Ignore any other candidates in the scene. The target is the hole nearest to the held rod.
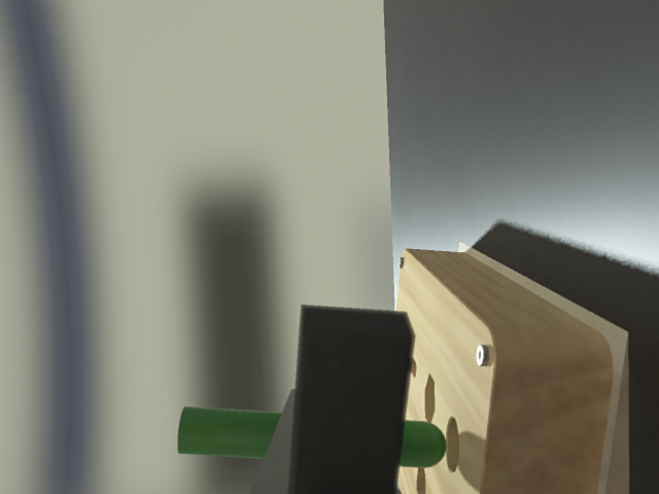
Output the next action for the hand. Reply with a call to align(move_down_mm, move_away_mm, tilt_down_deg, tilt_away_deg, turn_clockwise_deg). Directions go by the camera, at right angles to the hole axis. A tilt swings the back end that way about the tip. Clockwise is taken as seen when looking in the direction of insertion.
align(-0.3, -0.2, 0, 0, 0)

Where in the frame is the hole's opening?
(452, 444)

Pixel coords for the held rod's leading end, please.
(445, 445)

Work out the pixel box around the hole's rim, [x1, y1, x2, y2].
[445, 417, 458, 472]

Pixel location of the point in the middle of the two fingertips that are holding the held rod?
(314, 426)

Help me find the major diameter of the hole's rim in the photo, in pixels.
55 px

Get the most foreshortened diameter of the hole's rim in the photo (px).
13 px

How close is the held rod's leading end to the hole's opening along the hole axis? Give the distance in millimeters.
1.4 mm

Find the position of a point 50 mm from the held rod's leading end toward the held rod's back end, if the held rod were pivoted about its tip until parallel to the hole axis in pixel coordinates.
(215, 432)

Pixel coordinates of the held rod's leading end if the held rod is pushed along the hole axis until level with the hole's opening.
(451, 446)
